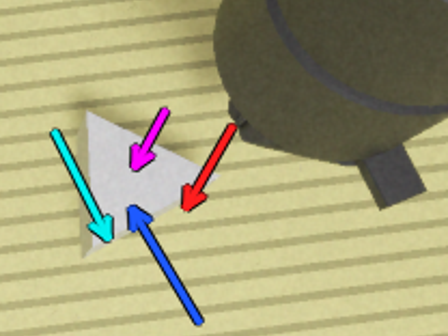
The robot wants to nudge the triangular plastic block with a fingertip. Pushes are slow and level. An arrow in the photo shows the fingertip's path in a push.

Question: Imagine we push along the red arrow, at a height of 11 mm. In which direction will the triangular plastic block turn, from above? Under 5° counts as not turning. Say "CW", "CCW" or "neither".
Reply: CW

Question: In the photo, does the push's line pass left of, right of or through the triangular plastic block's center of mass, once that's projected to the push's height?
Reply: Right of it

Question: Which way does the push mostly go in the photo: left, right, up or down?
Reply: down
